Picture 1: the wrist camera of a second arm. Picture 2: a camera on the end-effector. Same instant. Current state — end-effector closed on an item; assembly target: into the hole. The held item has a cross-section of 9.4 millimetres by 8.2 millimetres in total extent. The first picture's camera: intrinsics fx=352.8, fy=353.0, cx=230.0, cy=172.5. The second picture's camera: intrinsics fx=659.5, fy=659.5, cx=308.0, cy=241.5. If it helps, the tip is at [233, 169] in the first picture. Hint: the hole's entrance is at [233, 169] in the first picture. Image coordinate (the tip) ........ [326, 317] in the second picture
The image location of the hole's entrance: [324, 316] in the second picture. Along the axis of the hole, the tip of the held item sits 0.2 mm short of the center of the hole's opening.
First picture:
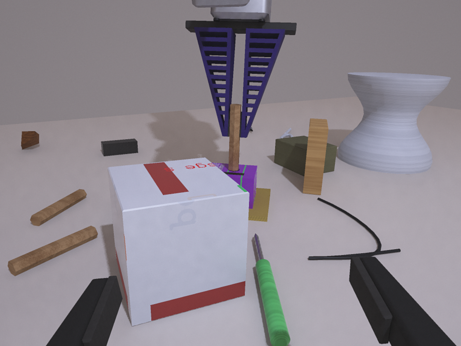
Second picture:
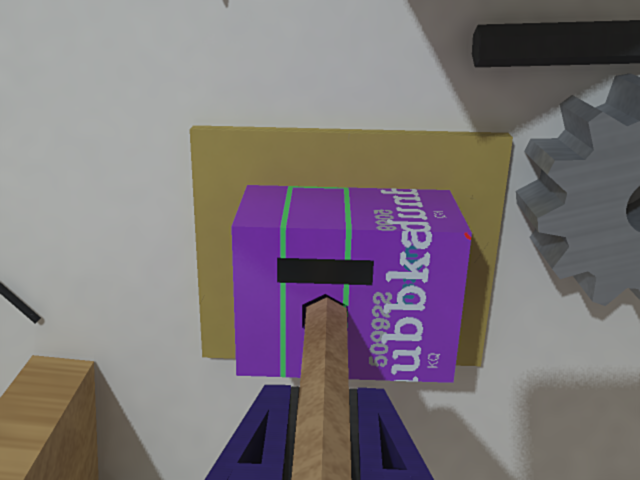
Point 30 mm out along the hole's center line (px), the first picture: [234, 134]
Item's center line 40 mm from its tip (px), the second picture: [322, 450]
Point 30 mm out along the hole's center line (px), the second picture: [322, 407]
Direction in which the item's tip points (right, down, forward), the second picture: [0.04, -0.39, 0.92]
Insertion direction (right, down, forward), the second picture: [0.03, -0.39, 0.92]
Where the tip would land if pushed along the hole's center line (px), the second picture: [326, 317]
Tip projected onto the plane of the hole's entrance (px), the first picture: [233, 169]
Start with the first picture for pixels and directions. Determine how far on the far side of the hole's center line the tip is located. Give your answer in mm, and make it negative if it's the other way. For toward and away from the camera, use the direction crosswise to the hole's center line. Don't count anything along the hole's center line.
0.1
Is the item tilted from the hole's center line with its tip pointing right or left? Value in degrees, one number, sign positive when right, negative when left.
-0.4
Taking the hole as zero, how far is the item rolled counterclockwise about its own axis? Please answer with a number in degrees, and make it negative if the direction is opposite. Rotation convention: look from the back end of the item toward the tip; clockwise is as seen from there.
0.0
